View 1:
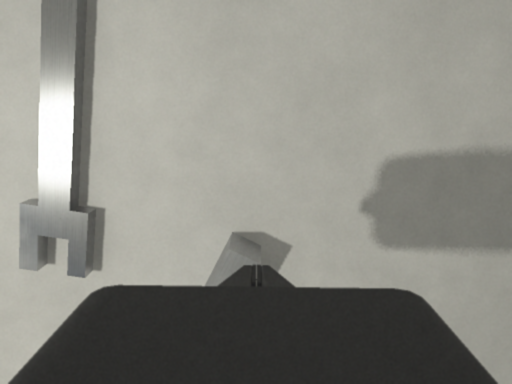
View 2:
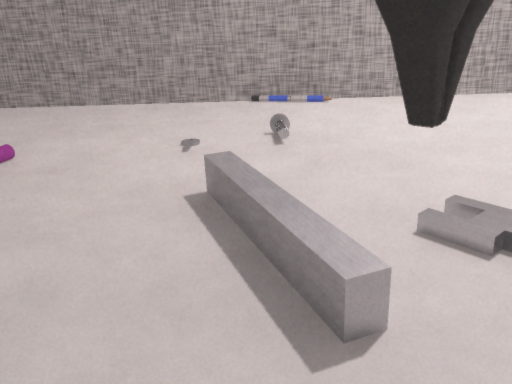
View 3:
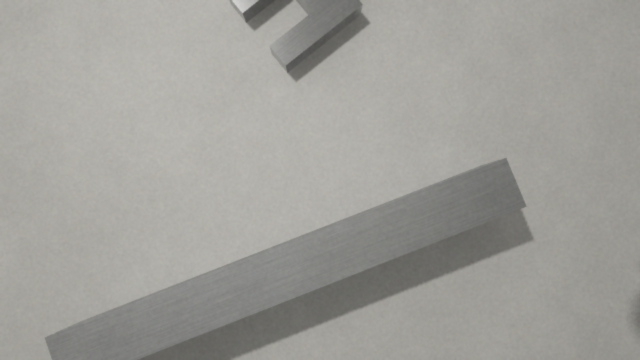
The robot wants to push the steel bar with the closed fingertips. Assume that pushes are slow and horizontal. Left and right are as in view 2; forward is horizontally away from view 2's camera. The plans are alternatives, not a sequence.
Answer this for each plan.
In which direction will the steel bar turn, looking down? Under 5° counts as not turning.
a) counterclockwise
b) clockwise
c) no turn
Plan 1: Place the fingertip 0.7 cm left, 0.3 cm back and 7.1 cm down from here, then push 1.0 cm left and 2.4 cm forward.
c
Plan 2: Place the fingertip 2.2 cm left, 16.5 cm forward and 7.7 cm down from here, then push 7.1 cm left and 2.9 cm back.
a
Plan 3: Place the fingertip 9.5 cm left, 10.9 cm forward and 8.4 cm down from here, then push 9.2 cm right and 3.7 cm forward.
b
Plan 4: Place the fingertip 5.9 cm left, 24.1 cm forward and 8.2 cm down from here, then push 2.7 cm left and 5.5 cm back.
a
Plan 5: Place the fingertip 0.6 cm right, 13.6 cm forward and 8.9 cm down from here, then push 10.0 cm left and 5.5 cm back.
b
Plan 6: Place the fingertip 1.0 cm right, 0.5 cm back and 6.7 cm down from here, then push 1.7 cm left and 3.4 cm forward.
c
